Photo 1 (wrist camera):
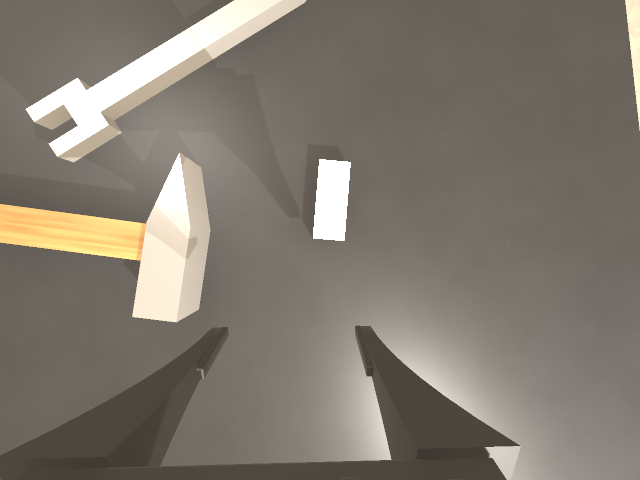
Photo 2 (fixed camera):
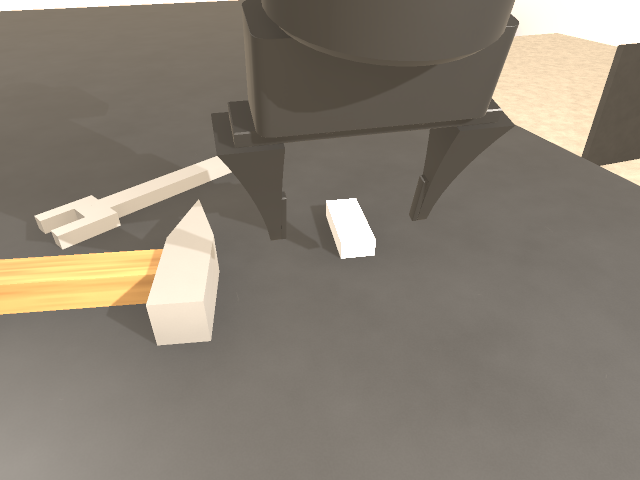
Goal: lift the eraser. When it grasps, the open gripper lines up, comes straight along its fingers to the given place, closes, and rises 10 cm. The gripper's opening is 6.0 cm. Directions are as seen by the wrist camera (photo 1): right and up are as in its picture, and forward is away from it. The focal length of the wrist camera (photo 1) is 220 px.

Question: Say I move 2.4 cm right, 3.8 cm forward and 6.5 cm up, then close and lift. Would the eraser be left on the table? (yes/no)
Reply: yes

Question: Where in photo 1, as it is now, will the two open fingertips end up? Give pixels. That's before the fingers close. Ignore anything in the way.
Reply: [290, 206] and [382, 206]

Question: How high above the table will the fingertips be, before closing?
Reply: 1.5 cm

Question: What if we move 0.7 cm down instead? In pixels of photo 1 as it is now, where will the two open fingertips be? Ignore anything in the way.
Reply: [228, 345] and [354, 344]

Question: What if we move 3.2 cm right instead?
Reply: [295, 330] and [420, 329]
